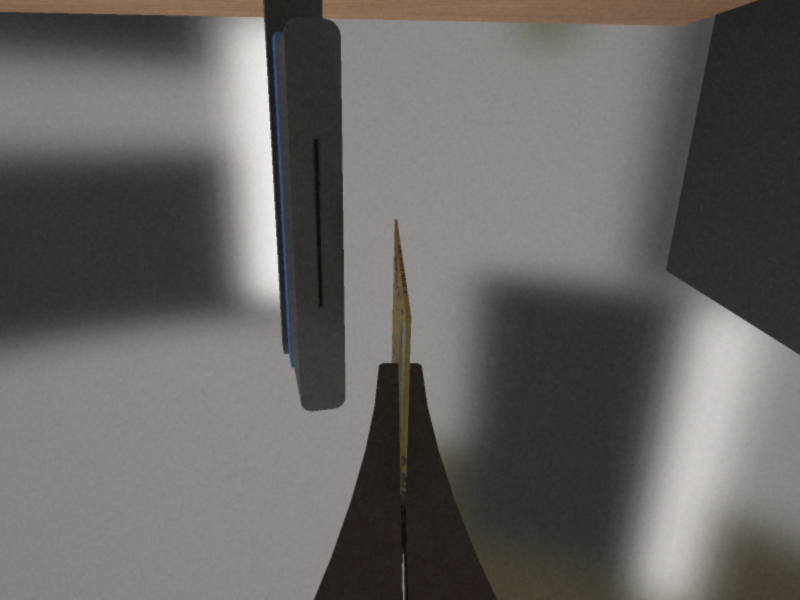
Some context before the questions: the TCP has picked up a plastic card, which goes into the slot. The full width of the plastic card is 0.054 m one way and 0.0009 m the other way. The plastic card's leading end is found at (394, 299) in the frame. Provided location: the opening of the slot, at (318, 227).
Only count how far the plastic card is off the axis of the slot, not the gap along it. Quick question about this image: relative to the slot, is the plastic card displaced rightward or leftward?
It's displaced rightward.
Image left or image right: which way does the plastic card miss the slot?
Image right
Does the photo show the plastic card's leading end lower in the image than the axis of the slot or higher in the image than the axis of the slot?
Lower
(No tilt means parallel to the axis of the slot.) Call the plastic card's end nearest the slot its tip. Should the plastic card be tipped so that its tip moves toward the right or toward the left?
Its tip should move toward the left.
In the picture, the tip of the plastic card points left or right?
right
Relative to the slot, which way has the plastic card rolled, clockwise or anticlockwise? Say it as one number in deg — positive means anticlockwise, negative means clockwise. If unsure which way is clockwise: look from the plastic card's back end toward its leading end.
0.0
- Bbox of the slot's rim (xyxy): [314, 142, 322, 303]
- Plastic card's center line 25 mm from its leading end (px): (396, 327)
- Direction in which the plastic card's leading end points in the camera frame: [-0.04, -0.35, 0.94]
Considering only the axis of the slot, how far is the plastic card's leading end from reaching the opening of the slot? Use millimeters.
Hard to tell from nearly end-on: probably 1 to 20 mm. A side view would settle it.
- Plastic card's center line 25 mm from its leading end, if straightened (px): (415, 326)
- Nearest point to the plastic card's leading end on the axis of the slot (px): (321, 232)
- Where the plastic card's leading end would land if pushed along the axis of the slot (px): (388, 292)
